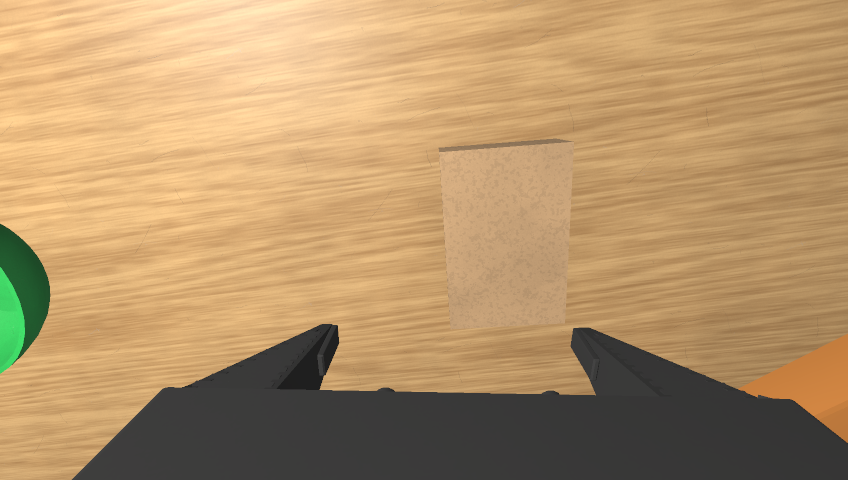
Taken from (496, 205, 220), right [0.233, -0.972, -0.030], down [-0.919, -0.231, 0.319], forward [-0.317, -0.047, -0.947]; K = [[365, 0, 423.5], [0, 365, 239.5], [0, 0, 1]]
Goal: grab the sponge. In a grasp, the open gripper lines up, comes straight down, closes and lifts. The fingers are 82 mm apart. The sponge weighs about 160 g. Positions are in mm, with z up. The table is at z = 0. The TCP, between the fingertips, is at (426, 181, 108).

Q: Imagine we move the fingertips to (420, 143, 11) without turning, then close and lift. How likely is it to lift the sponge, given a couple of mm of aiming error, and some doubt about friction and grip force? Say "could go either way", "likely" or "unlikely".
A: likely

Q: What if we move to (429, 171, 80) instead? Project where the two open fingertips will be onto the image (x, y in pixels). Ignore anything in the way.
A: (377, 298) and (571, 300)

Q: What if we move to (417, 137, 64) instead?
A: (446, 318) and (617, 320)

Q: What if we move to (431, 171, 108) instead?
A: (368, 329) and (603, 333)

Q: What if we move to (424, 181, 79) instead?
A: (354, 301) and (545, 303)

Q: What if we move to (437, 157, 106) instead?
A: (410, 319) and (644, 322)

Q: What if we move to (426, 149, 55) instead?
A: (428, 288) and (595, 289)

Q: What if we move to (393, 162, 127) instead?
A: (361, 459) and (606, 465)

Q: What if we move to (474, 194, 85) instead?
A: (338, 185) and (560, 186)
